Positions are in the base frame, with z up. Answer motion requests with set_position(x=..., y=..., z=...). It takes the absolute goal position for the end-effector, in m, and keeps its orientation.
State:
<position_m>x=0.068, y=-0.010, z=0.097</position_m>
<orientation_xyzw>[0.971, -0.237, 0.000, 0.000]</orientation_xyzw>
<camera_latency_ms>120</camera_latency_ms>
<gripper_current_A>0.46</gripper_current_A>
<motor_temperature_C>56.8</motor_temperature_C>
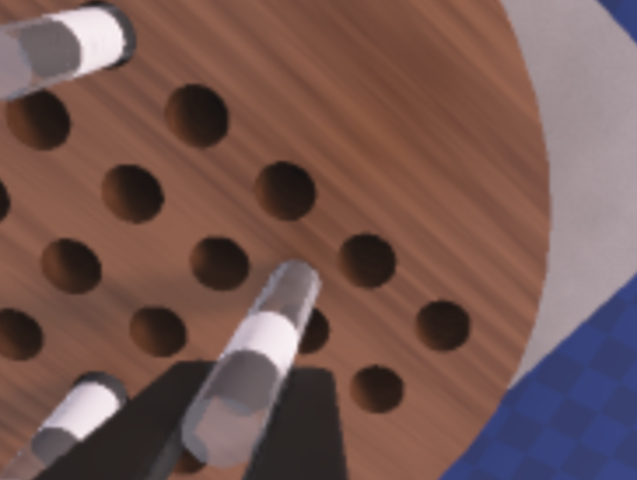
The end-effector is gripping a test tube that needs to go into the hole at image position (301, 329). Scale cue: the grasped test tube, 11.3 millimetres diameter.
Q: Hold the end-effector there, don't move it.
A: set_position(x=0.068, y=-0.010, z=0.097)

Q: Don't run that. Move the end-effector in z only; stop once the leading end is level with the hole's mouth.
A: set_position(x=0.068, y=-0.010, z=0.096)
